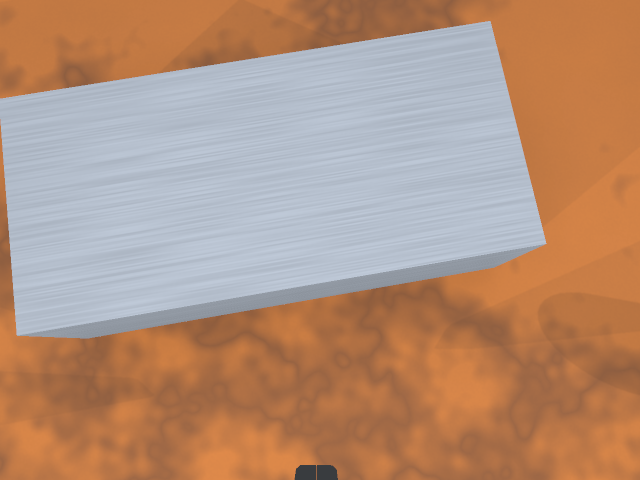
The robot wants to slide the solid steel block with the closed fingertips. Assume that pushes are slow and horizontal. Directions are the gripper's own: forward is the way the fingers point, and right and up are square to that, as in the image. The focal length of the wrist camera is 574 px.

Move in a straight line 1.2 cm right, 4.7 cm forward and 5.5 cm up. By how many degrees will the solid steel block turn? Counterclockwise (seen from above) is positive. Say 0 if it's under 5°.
20
